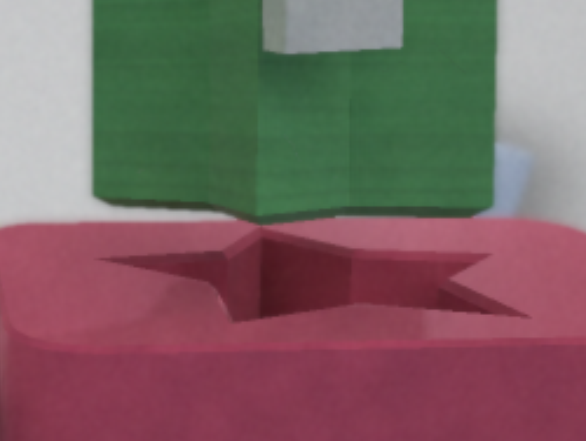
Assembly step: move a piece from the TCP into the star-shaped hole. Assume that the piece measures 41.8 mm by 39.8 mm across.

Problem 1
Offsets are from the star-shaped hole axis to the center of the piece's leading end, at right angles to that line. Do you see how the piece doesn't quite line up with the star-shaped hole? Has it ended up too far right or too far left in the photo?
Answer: It's ended up too far left.
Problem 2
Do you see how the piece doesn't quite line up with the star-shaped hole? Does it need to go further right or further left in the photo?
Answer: It needs to go further right.
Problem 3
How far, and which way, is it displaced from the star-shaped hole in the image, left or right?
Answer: 3.1 mm left
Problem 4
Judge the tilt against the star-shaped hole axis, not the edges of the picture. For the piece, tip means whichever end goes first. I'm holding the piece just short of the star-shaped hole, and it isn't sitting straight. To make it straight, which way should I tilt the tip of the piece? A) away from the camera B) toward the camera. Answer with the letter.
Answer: A
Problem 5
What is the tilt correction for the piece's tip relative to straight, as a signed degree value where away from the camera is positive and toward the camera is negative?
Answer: +5°
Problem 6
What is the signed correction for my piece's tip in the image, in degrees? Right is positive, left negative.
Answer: -2°
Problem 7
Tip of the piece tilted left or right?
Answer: Right
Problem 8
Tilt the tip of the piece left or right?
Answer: Left
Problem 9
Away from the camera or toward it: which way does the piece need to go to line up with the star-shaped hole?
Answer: away
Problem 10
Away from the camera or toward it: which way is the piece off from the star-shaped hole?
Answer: toward
